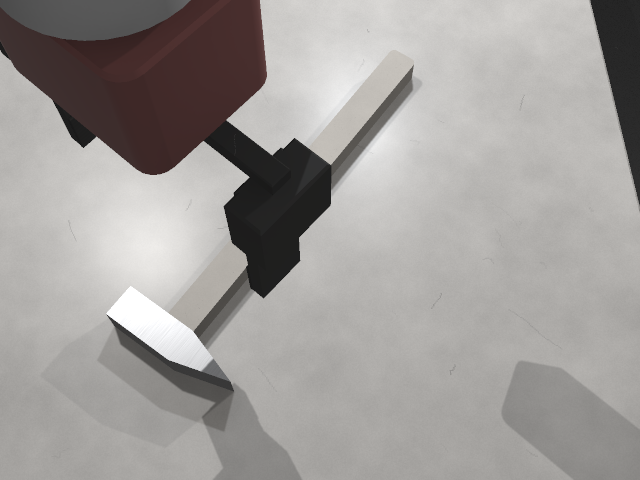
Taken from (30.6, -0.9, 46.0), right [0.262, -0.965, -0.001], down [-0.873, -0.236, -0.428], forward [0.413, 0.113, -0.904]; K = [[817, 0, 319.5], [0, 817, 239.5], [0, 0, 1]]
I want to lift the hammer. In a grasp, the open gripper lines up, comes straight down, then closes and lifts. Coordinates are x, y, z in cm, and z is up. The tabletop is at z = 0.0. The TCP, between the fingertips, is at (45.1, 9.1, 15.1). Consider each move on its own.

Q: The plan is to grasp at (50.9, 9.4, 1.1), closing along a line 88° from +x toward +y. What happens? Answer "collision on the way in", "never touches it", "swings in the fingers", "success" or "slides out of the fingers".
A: success

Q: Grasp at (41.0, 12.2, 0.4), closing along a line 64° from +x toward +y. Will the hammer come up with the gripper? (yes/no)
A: no

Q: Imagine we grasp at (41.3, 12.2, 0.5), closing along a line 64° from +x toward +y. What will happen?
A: It slips out as the fingers close.

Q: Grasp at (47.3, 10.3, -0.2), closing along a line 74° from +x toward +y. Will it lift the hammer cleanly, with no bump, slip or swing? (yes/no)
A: no

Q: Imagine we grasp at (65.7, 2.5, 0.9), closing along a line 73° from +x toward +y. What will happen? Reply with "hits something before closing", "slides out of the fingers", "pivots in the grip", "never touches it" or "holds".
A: pivots in the grip

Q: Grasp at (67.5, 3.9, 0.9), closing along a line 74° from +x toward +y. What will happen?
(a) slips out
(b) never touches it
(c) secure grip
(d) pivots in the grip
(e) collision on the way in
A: b

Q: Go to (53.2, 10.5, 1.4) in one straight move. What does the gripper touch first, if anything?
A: Nothing

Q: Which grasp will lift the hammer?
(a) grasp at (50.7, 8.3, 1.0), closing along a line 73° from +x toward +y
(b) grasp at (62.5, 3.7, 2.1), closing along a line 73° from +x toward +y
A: (a)

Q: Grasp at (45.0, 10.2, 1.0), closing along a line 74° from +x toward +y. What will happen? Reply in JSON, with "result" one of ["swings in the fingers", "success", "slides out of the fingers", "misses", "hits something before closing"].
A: {"result": "success"}

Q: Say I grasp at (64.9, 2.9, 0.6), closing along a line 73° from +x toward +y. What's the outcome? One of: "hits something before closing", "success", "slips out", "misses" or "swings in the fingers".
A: swings in the fingers

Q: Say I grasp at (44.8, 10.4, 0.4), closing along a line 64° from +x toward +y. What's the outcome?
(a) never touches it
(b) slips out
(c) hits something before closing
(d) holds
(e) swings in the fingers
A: d

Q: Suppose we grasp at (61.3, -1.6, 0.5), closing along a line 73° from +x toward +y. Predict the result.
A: A finger hits the hammer on the way in.

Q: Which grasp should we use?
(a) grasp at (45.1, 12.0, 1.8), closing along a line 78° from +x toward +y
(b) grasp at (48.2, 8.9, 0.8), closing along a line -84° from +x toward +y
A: (b)

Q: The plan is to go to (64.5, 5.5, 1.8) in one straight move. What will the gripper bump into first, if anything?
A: Nothing
